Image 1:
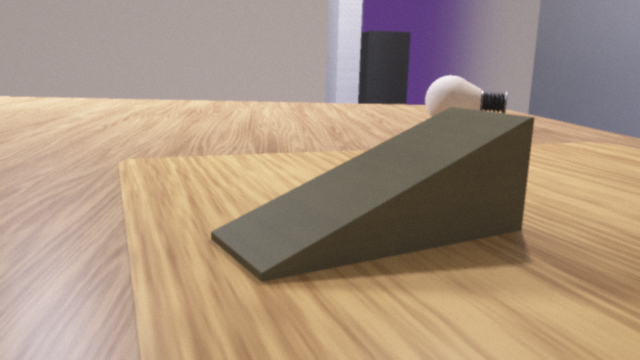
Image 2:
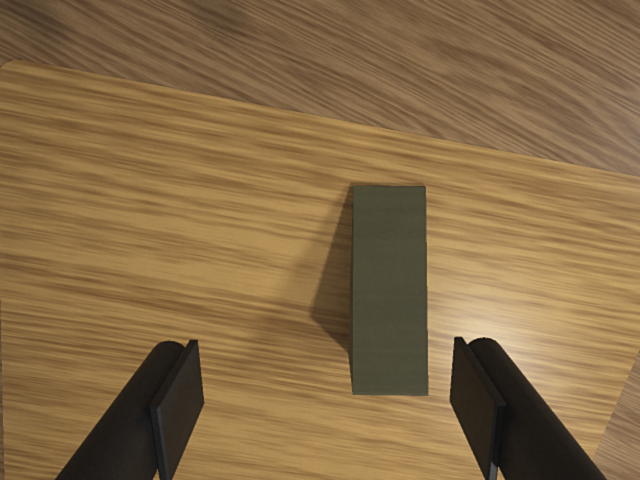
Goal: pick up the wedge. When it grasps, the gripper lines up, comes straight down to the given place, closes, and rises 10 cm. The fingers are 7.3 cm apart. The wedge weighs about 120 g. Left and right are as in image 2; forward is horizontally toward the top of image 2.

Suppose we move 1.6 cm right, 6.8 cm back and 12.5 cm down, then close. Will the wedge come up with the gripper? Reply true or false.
false

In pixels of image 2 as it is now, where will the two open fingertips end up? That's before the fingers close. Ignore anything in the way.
(291, 352) and (409, 351)

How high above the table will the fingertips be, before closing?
2.8 cm
